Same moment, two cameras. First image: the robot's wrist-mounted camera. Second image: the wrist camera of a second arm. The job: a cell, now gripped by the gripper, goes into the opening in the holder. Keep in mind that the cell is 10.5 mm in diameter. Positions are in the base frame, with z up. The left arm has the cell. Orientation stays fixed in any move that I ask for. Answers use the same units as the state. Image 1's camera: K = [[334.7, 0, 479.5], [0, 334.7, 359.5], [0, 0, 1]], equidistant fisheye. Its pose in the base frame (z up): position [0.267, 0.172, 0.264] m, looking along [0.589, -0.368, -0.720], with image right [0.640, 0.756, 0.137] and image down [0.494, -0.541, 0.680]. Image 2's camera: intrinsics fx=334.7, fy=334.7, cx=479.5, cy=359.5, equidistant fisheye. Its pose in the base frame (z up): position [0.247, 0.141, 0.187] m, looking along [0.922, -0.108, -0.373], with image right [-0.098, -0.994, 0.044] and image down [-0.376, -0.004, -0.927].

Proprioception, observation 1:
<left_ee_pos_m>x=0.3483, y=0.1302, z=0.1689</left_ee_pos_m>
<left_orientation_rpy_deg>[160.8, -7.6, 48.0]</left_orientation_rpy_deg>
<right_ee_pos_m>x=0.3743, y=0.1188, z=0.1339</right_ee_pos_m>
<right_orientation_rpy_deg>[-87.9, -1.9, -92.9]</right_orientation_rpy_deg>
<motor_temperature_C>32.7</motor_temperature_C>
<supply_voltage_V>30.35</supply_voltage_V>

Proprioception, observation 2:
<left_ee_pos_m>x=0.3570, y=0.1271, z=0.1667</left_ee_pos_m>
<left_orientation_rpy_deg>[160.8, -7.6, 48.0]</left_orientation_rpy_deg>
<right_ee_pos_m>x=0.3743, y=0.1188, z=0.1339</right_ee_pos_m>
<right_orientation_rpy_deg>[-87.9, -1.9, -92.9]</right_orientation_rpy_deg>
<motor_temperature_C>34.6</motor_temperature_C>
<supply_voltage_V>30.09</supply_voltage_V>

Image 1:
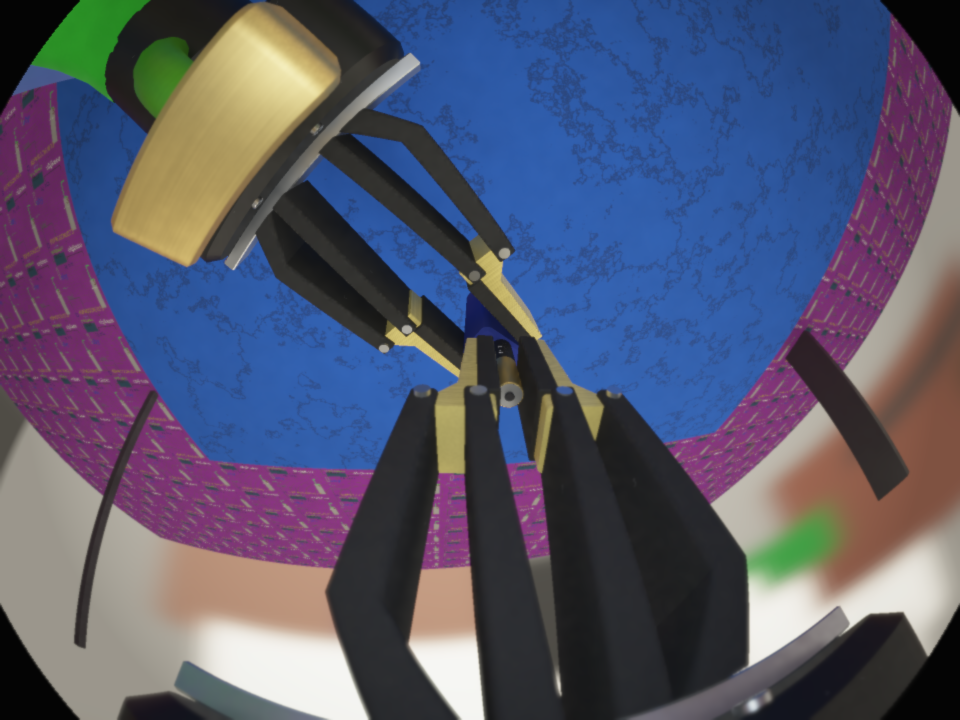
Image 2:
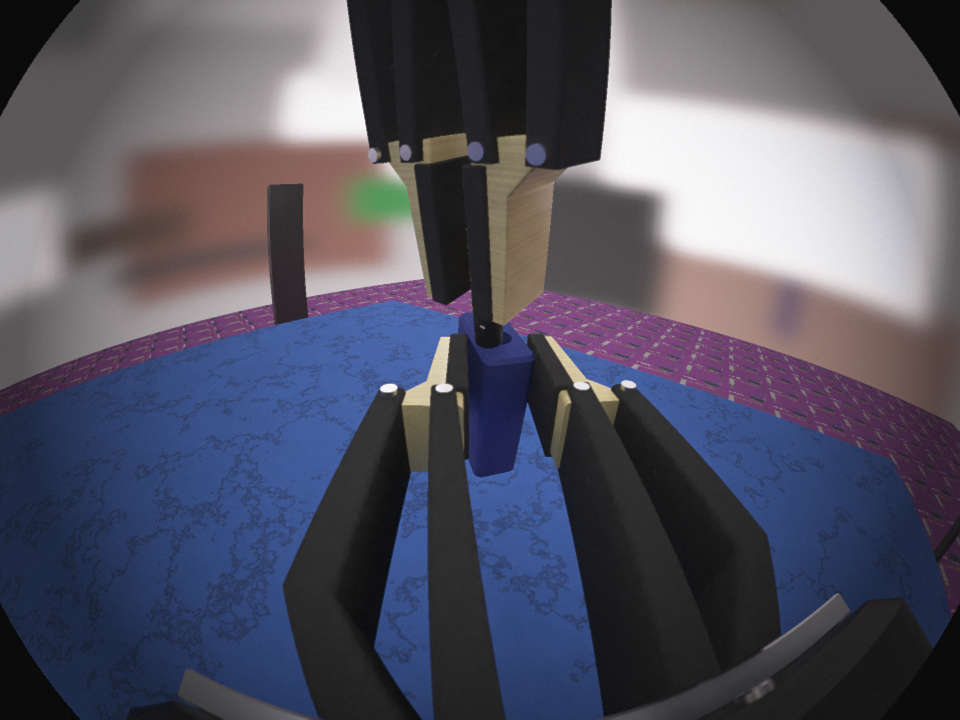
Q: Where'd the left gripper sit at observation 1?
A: x=0.3483, y=0.1302, z=0.1689
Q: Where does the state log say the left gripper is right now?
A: x=0.3570, y=0.1271, z=0.1667
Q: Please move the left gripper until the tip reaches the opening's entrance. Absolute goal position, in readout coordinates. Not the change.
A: x=0.3613, y=0.1231, z=0.1665
